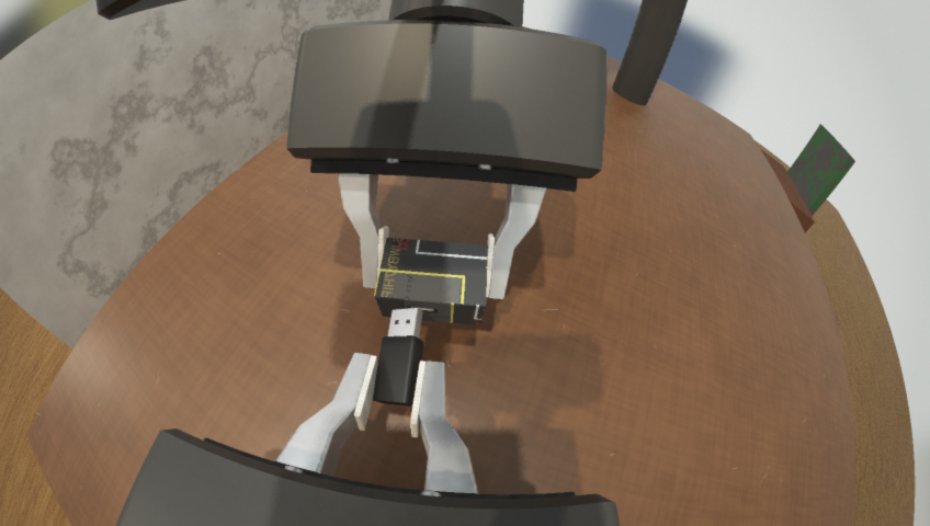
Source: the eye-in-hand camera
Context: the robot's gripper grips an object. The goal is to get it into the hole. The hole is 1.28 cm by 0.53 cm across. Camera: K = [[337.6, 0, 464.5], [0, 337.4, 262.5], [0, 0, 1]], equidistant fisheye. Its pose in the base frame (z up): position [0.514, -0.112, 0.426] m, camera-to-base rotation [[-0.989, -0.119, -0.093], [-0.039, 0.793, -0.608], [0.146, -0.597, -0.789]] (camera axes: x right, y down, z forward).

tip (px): [407, 310]
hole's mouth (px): [422, 310]
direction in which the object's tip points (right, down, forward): [0.08, -0.86, 0.51]
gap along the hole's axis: 4 mm
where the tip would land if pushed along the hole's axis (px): [408, 302]
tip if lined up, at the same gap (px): [421, 318]
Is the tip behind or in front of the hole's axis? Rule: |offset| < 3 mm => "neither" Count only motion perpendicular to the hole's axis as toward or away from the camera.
in front
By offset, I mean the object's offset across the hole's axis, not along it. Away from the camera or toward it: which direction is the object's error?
Toward the camera.
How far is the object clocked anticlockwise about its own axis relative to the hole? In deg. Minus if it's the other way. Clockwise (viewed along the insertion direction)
26
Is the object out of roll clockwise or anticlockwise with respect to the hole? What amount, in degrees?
26 degrees anticlockwise
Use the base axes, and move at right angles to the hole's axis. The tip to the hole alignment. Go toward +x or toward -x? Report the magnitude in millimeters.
6 mm -x
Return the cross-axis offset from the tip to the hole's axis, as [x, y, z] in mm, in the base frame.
[-5.6, -0.5, -6.0]
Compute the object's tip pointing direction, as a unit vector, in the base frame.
[-0.02, -0.99, 0.12]
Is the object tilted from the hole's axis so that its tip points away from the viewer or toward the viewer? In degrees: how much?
1 degree toward
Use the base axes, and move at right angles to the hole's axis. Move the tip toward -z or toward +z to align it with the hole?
-z
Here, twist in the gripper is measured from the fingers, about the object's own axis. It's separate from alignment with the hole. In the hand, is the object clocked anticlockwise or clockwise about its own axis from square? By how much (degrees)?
26 degrees anticlockwise
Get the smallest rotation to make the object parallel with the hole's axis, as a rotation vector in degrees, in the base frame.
[1, 0, 1]
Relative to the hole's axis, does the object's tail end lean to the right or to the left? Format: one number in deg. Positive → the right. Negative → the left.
-1
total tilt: 1 degree
